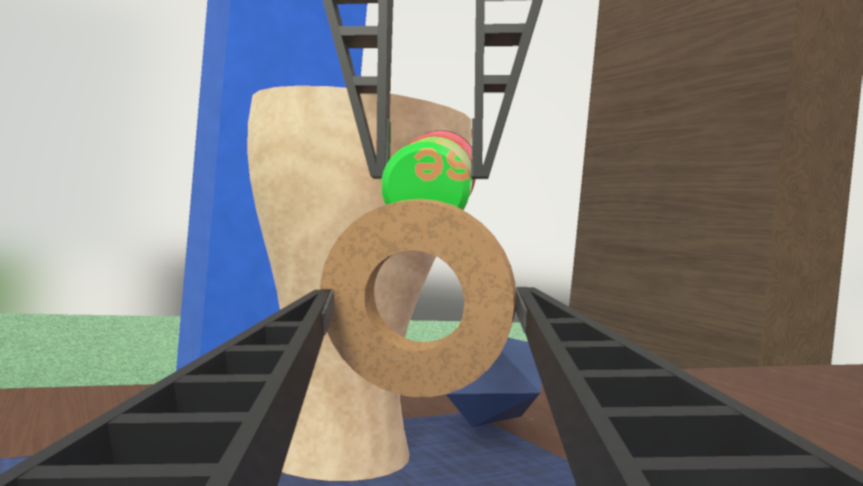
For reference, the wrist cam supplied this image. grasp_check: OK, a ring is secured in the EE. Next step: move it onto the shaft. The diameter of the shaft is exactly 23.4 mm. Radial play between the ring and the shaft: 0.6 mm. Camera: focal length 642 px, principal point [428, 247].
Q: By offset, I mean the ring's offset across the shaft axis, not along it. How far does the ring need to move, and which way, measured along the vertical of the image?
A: 25.7 mm toward the top
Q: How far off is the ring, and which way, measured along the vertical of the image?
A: 25.7 mm toward the bottom
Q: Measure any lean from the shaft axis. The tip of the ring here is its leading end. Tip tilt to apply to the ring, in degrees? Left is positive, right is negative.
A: +7°
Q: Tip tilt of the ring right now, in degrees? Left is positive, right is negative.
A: -7°
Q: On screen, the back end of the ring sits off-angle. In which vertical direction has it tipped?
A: Up
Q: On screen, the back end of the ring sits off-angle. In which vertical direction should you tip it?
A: Down
